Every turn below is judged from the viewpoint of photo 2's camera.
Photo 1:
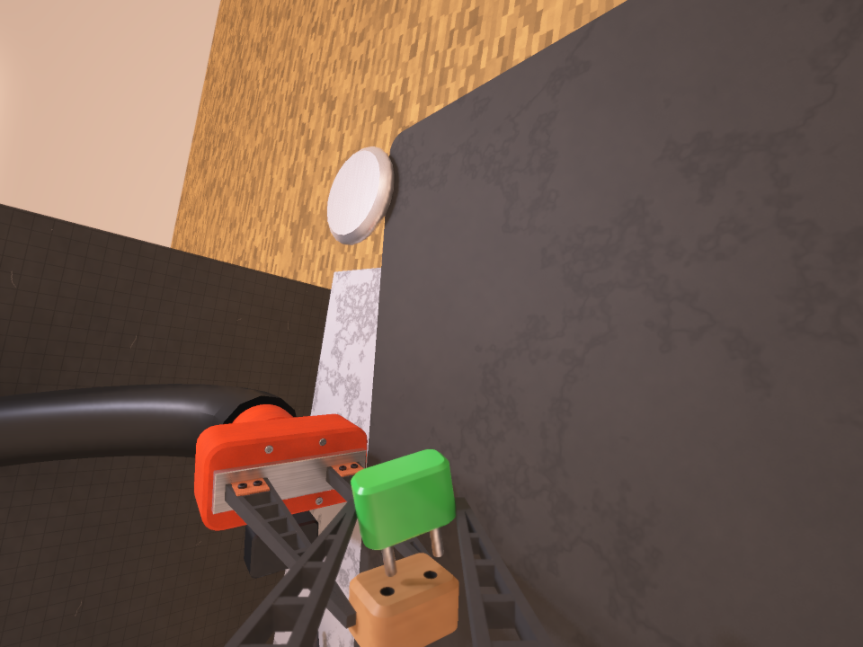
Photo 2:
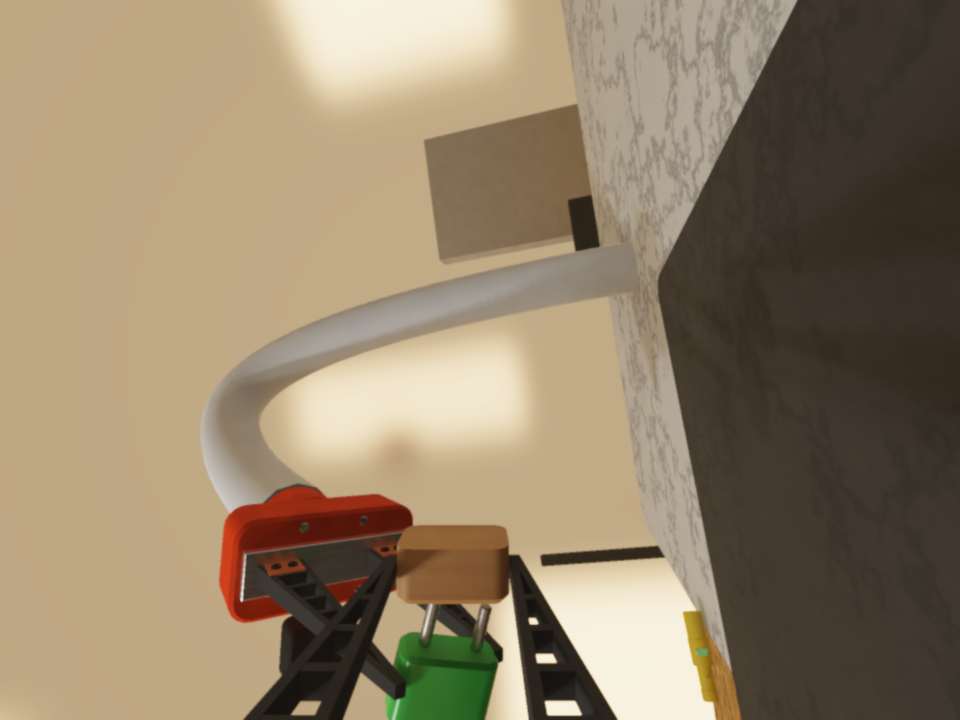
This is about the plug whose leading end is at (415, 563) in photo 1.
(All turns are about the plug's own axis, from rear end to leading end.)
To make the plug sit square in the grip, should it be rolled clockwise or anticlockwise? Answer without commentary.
Anticlockwise

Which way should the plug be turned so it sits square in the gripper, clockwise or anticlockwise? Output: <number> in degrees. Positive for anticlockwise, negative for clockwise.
21.3

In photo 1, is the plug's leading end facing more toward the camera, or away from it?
Away
